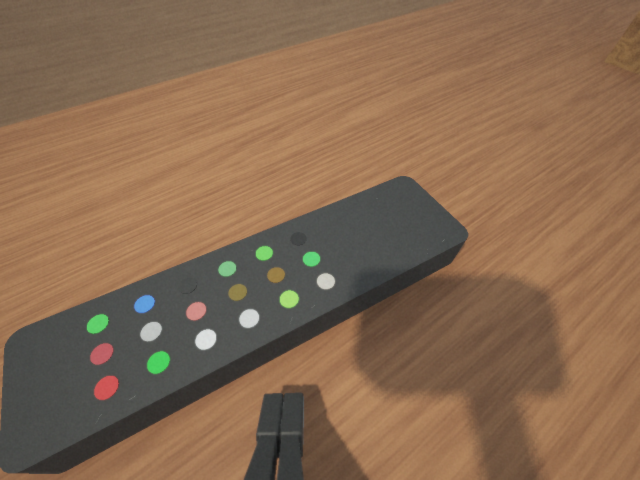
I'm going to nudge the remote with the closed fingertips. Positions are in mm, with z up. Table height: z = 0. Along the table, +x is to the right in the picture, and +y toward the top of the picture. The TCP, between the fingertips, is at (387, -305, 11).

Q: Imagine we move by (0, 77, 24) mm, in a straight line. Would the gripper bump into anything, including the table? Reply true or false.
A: true

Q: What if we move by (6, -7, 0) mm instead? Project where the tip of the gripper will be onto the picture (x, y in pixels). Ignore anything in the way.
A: (302, 429)

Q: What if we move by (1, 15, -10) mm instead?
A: (292, 364)
